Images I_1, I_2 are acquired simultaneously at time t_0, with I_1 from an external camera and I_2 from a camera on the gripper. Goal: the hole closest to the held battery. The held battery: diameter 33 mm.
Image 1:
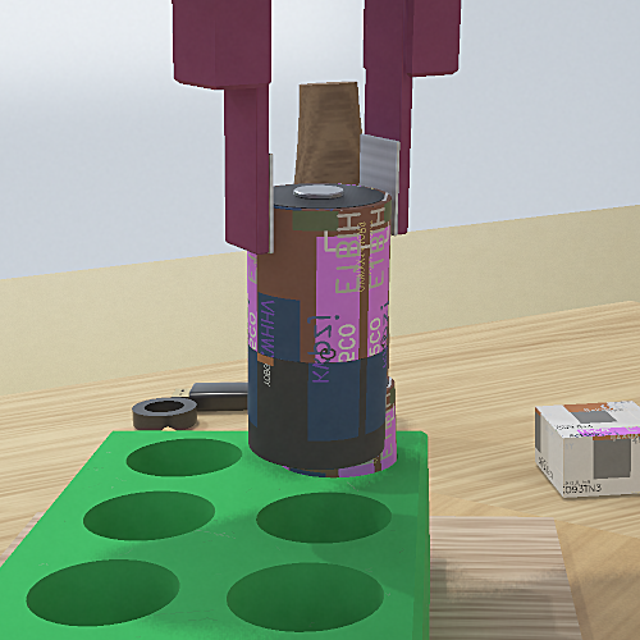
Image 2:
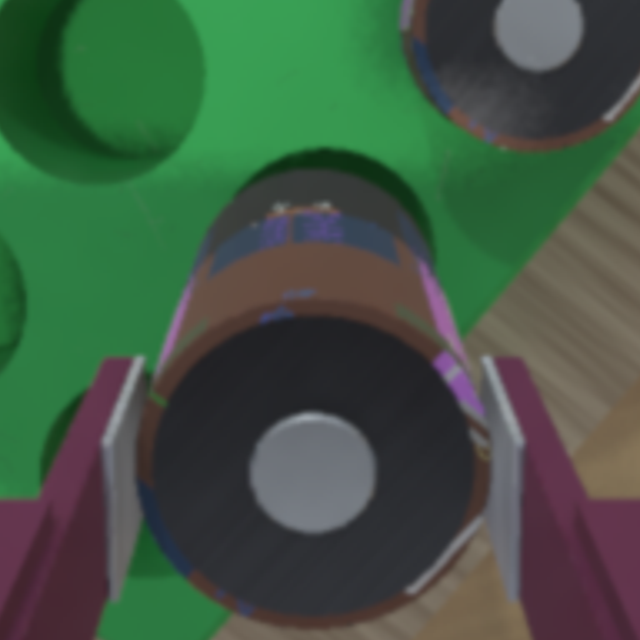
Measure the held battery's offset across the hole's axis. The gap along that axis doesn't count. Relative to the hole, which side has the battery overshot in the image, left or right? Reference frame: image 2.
Left
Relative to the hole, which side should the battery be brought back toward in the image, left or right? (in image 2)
Right
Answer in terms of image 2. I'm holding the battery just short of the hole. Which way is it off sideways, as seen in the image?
Left.
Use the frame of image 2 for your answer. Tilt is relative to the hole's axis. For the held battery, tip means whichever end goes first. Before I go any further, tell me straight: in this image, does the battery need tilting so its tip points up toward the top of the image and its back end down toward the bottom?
No
